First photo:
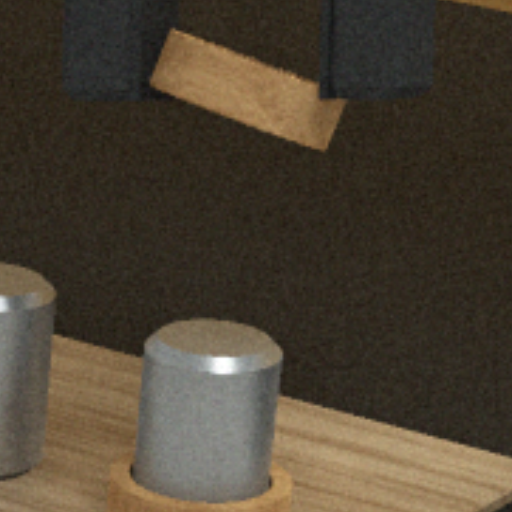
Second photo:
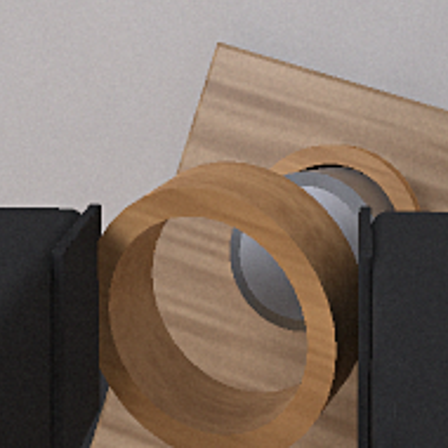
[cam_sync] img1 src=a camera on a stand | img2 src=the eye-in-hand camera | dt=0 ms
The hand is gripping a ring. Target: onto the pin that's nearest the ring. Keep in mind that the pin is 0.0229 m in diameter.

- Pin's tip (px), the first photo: [214, 338]
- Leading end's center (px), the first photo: [236, 117]
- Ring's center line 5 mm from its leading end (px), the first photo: [248, 88]
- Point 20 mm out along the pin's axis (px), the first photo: [225, 223]
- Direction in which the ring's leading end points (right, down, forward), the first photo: [-0.34, 0.91, 0.25]
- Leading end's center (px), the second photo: [243, 290]
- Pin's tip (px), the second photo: [302, 251]
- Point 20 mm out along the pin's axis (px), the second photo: [274, 265]
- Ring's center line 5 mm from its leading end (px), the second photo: [223, 308]
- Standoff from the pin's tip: 38 mm
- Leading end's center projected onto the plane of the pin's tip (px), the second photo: [302, 258]
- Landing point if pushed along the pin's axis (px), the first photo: [215, 336]
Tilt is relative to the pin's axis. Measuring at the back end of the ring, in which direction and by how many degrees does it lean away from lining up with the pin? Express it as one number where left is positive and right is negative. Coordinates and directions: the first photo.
-16.8°
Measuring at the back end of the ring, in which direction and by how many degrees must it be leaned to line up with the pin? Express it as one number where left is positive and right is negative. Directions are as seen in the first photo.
+16.8°
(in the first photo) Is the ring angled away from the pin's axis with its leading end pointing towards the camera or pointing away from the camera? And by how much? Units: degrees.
Towards, 13.6°
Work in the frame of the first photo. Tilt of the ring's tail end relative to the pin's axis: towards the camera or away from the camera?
Away
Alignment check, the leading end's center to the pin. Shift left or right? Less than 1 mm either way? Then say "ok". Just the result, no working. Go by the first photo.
ok
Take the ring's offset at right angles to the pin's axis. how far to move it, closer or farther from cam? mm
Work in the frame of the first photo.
closer, 1 mm
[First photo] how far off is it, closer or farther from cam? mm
farther, 1 mm
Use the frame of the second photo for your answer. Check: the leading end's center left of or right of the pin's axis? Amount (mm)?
0 mm
